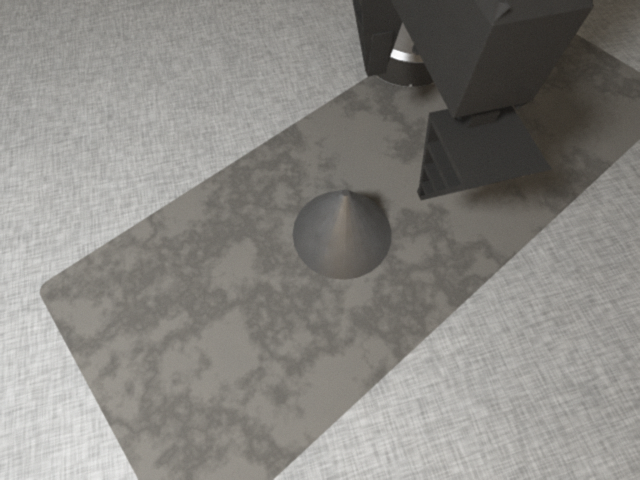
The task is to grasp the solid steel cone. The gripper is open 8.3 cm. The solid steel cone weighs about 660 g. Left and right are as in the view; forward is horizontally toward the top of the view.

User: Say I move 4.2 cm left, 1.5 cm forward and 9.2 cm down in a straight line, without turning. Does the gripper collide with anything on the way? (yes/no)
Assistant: yes
